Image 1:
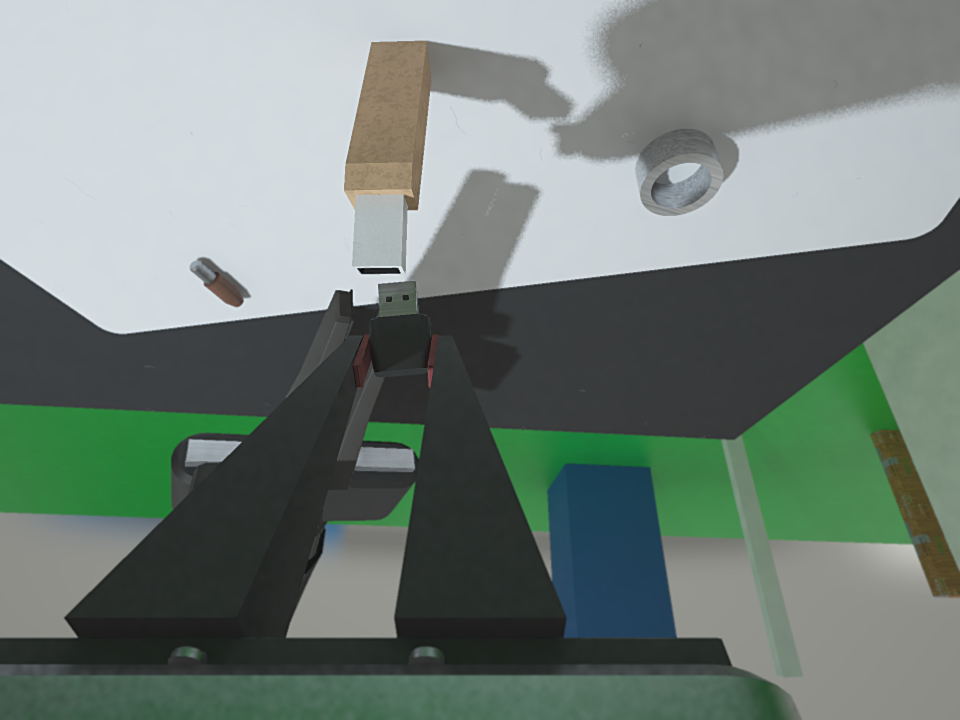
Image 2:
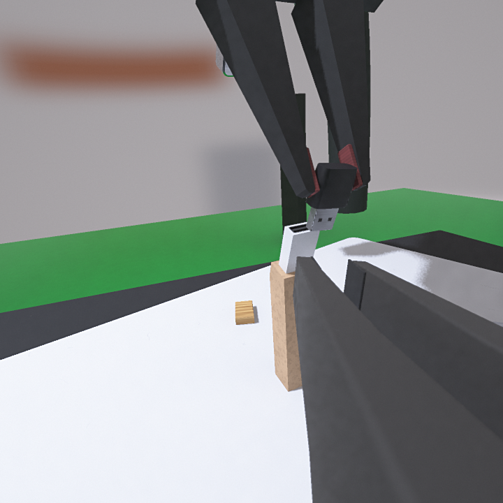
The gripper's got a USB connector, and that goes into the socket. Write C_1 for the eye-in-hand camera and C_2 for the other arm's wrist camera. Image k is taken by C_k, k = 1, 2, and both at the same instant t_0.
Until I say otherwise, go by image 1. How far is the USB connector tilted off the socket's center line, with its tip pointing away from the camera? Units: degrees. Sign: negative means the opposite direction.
3

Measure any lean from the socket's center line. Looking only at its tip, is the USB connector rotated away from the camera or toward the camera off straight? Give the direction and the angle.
Away from the camera, 3°

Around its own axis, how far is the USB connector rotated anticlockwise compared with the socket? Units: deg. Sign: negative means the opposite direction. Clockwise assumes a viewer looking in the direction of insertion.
-2

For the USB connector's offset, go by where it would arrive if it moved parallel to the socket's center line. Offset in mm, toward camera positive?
-4.7 mm

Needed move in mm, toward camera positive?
4.7 mm

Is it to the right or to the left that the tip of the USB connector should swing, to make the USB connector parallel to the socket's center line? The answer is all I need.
right

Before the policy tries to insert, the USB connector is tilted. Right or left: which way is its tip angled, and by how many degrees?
Left, 5 degrees

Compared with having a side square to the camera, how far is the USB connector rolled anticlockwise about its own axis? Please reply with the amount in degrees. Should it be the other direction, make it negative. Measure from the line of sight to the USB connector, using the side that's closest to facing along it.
7
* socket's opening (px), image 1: [379, 270]
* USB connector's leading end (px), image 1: [397, 284]
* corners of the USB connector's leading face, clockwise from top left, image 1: [377, 283], [415, 279], [416, 285], [380, 288]
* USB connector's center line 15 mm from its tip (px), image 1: [400, 328]
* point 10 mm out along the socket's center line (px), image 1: [378, 301]
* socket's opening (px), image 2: [302, 227]
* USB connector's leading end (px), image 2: [318, 228]
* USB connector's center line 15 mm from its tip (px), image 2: [327, 198]
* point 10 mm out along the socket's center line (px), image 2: [306, 209]
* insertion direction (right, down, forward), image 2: [-0.05, 0.80, 0.59]
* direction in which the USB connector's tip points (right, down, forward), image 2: [-0.13, 0.84, 0.53]
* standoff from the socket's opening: 2.4 mm
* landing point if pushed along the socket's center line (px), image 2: [317, 232]
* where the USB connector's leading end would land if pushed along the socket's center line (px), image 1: [397, 277]

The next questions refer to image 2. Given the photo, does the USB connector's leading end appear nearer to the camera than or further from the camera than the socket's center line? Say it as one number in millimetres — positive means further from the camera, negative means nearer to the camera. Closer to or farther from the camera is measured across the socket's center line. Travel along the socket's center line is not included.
-1.4

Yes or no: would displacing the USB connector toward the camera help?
No
